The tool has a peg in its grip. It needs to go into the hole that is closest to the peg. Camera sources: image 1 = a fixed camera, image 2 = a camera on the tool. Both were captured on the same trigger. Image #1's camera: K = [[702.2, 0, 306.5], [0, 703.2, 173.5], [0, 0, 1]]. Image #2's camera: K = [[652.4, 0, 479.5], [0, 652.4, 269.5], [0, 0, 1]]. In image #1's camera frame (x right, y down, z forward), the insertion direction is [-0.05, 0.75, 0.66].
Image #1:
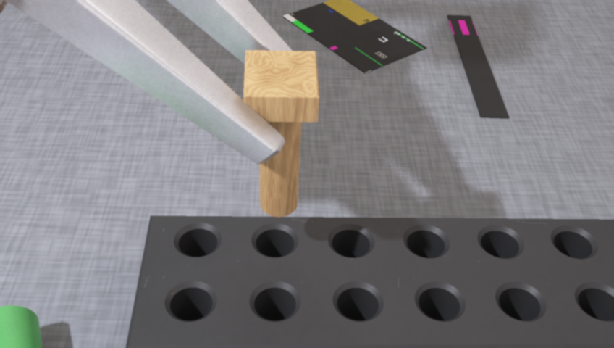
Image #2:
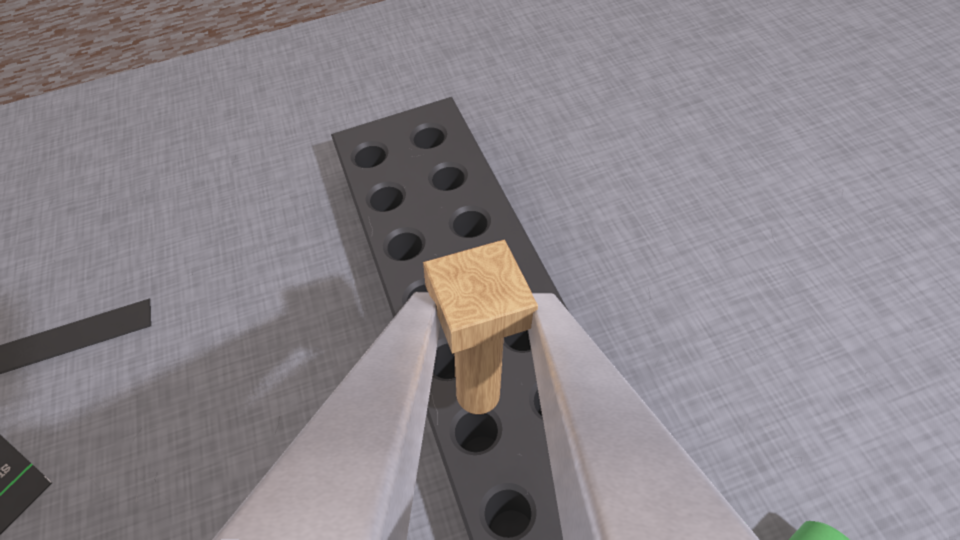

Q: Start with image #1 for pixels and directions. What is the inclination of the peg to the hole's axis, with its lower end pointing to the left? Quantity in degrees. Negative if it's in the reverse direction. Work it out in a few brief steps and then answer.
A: Lower end at (278, 205)
50 mm back along its center line: (280, 106)
If it were straight, that would be at (281, 97)
The difference has a component of 1.0 px to the left
At about 3.01 px/mm, that's 1.0 / 3.01 = 0.3 mm
Its back end leans asin(0.3 / 50) = 0° that way
Final answer: 0
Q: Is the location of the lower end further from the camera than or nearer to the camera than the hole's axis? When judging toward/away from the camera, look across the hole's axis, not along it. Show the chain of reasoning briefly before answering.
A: Image #1: lower end at (278, 205), hole at (275, 240)
Image #2: lower end at (478, 396), hole at (475, 429)
Let g be the gap along the axis, d the offset away from image #1's camera, and s the offset to the right in image #1
s ≈ 1.1 mm
In image #1 it looks 13.0 mm out along the axis: 0.69 g + 0.72 d = 13.0
In image #2 it looks 3.3 mm across the axis (right is positive): -0.99 d - 0.1 s = 3.3
Solving: g = 22.4 mm, d = -3.4 mm
Final answer: Nearer
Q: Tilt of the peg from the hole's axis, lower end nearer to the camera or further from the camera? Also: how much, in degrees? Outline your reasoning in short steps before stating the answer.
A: Lower end at (278, 205)
50 mm back along its center line: (280, 106)
If it were straight, that would be at (281, 97)
The difference has a component of 8.7 px nearer to the camera
At about 1.74 px/mm, that's 8.7 / 1.74 = 5.0 mm
Its back end leans asin(5.0 / 50) = 6° that way, so its lower end points further from the camera
Final answer: 6° further
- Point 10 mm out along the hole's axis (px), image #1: (275, 222)
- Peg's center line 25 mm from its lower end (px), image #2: (478, 359)
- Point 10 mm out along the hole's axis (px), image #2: (473, 418)
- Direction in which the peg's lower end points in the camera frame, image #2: [-0.01, 0.61, 0.79]
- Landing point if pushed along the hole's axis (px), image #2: (483, 423)
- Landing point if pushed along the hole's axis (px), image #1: (277, 246)
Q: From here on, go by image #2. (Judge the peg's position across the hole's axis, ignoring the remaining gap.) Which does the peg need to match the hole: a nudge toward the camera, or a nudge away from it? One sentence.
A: It needs a nudge toward the camera.
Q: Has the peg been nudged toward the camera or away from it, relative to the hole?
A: Away from it
